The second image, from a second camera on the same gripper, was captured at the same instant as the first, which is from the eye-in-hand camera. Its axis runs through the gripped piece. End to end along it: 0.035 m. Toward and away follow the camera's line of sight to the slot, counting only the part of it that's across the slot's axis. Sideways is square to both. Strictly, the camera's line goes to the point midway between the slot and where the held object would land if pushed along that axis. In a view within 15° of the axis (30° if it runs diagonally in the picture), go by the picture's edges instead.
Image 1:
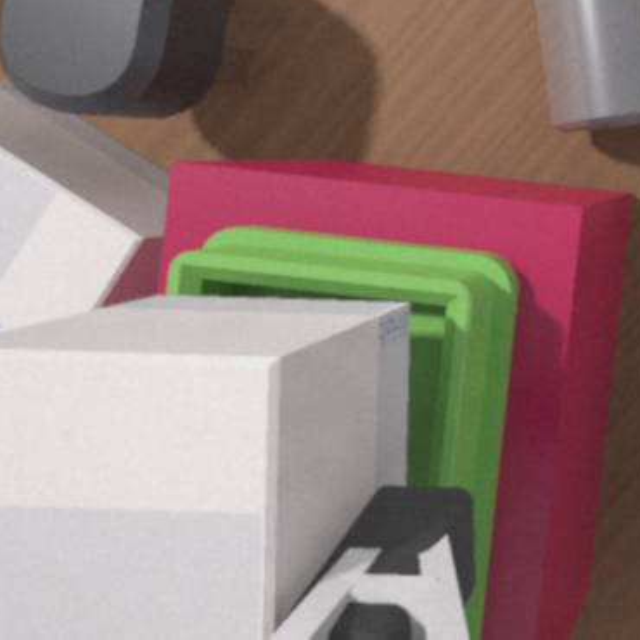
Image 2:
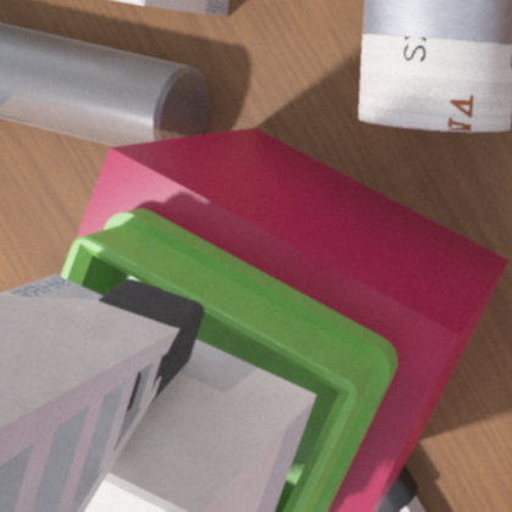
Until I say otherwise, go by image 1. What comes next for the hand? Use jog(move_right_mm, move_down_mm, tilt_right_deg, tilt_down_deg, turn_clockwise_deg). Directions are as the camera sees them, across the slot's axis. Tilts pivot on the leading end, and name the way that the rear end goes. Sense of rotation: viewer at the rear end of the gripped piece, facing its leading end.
jog(0.0, 0.3, 0, 0, 5)
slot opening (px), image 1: (297, 495)
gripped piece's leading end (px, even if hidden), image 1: (281, 504)
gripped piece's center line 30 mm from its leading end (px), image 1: (129, 615)
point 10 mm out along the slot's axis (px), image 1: (257, 524)
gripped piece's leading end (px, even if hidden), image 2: (160, 409)
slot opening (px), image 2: (176, 399)
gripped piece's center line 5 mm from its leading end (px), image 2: (141, 422)
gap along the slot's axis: 4.0 mm
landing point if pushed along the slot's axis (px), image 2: (175, 399)
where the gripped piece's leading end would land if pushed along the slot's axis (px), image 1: (296, 493)
